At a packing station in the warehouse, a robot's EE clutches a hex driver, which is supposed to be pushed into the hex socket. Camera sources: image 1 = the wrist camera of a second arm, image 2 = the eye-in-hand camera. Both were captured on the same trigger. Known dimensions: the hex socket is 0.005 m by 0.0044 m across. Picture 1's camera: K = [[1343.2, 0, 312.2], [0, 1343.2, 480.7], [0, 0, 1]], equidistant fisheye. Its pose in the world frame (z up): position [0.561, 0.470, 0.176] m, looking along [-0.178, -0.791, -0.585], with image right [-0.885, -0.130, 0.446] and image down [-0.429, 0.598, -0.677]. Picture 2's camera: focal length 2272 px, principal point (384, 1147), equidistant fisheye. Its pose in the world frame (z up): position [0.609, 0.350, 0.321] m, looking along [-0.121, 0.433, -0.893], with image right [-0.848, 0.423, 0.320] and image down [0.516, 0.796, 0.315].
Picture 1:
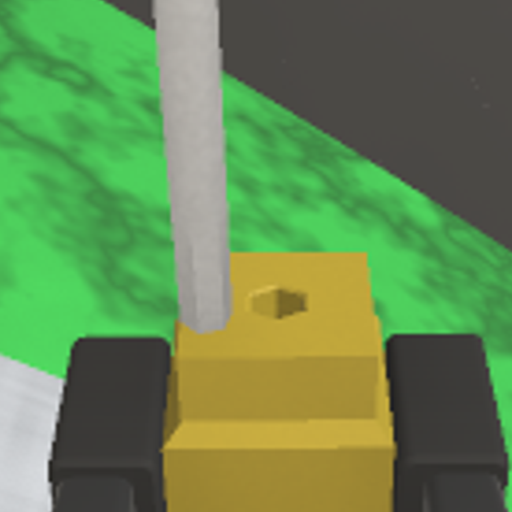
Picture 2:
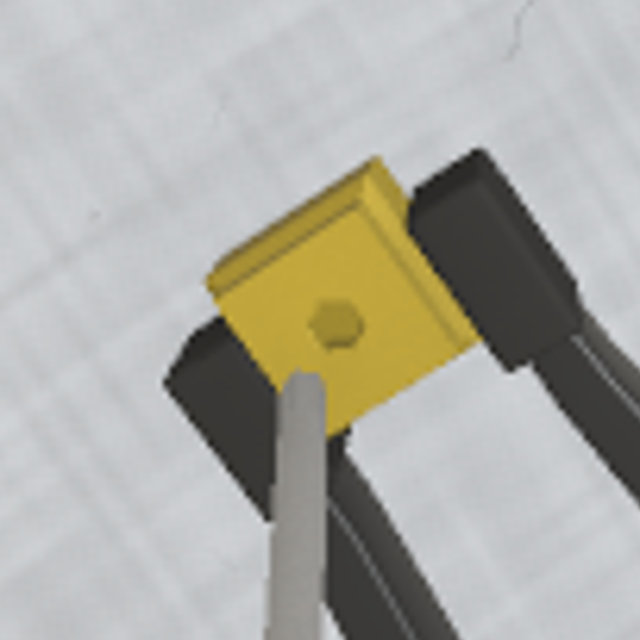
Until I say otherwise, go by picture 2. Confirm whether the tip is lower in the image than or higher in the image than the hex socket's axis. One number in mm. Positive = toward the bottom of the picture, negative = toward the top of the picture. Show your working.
Tip at (304, 389), hex socket at (335, 327)
Gap along the axis ≈ 0.4 mm
Pushed straight in, it lands at (304, 388)
Its miss has a component of 61.6 px toward the bottom of the picture
Scale that way ≈ 10.37 px/mm
Offset = 61.6 / 10.37 = 5.9 mm
Final answer: 5.9
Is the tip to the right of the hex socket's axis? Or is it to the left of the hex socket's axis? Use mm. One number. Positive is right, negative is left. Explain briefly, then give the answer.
Tip at (304, 389), hex socket at (335, 327)
Gap along the axis ≈ 0.4 mm
Pushed straight in, it lands at (304, 388)
Its miss has a component of 31.2 px left
Scale that way ≈ 10.91 px/mm
Offset = 31.2 / 10.91 = 2.9 mm
Final answer: -2.9
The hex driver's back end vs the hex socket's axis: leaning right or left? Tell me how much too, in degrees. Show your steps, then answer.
Tip at (304, 389)
30 mm back along its center line: (298, 523)
If it were straight, that would be at (267, 476)
The difference has a component of 30.1 px right
At about 12.46 px/mm, that's 30.1 / 12.46 = 2.4 mm
Its back end leans asin(2.4 / 30) = 5° that way, so its tip points left
Final answer: 5° right
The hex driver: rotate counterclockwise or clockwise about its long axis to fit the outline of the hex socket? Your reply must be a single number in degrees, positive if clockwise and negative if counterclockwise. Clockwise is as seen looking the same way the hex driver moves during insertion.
-15
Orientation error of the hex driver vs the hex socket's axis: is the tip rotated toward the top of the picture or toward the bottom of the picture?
up
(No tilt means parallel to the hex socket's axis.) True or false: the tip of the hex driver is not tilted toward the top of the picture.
False
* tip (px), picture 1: (206, 318)
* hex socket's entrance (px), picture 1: (277, 301)
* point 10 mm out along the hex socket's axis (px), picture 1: (276, 194)
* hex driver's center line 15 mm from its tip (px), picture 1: (196, 167)
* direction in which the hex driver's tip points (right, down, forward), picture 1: [0.00, 0.66, 0.75]
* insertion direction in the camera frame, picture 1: [-0.01, 0.77, 0.64]
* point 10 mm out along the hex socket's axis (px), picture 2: (325, 350)
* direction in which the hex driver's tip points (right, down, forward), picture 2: [-0.01, -0.65, 0.76]
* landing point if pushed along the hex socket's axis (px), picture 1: (206, 323)
